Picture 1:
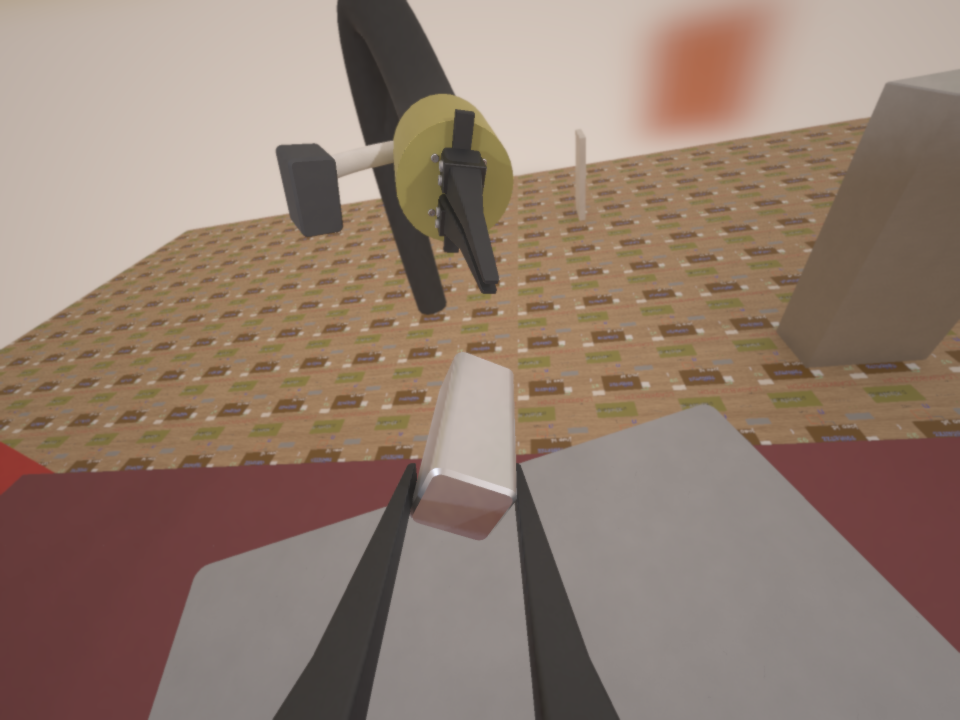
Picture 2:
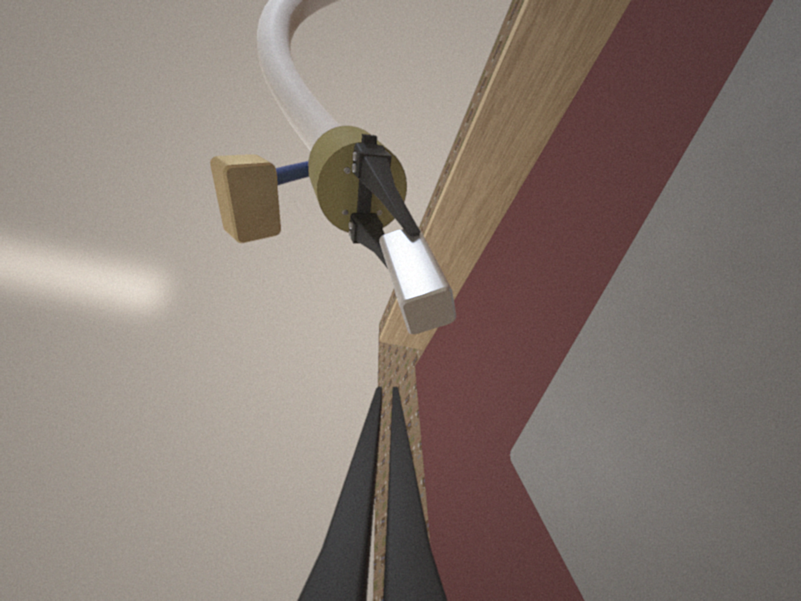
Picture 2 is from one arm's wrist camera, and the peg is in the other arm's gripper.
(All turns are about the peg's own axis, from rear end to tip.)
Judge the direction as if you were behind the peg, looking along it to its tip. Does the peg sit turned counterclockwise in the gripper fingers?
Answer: no

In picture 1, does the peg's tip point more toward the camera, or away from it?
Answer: away

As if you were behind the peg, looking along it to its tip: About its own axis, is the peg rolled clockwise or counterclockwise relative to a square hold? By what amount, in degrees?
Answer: clockwise, 23°
